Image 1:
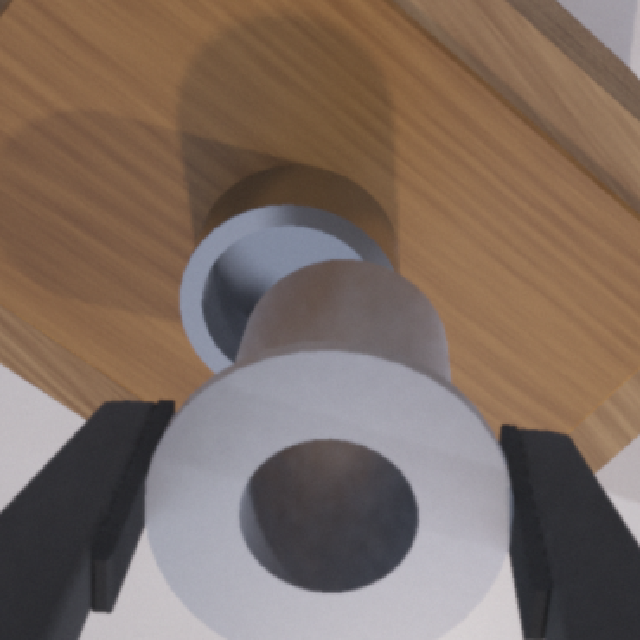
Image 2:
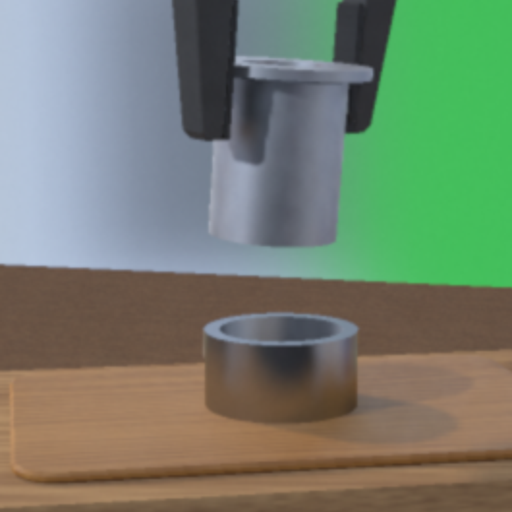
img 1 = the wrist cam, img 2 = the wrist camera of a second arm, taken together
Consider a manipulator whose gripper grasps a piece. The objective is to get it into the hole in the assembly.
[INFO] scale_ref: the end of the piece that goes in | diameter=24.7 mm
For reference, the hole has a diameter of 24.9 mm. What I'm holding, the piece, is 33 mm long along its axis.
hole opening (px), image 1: [291, 307]
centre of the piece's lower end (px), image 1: [345, 354]
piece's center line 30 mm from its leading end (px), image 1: [330, 500]
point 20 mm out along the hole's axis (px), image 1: [278, 385]
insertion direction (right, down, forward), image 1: [-0.02, -0.38, 0.93]
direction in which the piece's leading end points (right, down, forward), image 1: [0.00, -0.31, 0.95]
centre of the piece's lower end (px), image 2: [272, 235]
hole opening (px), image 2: [280, 328]
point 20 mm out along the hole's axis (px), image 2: [280, 229]
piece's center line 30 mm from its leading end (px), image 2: [283, 78]
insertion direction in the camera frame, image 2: [0.01, 0.99, 0.17]
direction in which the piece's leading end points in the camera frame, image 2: [-0.06, 0.98, 0.21]
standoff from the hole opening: 20.3 mm
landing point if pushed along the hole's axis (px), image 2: [272, 338]
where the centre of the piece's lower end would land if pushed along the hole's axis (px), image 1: [349, 279]

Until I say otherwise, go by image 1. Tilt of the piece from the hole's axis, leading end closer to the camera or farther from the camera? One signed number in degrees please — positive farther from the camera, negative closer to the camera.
+4

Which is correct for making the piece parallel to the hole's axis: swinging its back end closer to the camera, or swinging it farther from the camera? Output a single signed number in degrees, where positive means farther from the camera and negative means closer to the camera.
+4

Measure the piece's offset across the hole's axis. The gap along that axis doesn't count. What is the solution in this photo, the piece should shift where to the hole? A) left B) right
A

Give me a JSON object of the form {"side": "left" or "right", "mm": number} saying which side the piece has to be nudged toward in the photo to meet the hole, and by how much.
{"side": "left", "mm": 7.6}

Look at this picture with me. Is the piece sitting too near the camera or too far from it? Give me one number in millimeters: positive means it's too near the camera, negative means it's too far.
+5.3 mm

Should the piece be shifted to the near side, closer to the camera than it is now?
No

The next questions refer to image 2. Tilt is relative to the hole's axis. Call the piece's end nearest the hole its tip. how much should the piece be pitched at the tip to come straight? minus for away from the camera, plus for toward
+2°

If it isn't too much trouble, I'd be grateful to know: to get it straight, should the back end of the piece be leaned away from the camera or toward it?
Away
